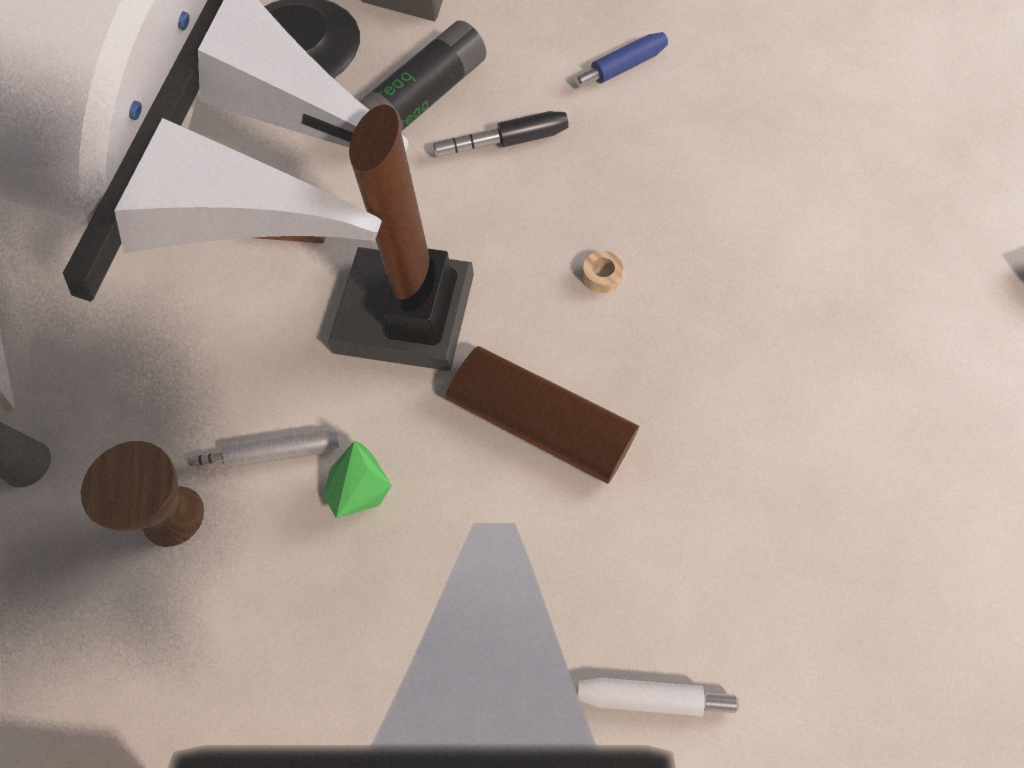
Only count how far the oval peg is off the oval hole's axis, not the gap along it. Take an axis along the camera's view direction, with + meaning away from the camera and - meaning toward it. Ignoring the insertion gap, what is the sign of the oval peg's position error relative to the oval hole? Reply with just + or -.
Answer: -
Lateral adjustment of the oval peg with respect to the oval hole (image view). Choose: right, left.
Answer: Right
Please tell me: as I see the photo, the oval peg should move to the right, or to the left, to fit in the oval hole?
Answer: To the right
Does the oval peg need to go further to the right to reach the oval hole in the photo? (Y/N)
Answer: Y
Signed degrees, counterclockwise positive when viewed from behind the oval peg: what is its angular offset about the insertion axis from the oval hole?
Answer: -2
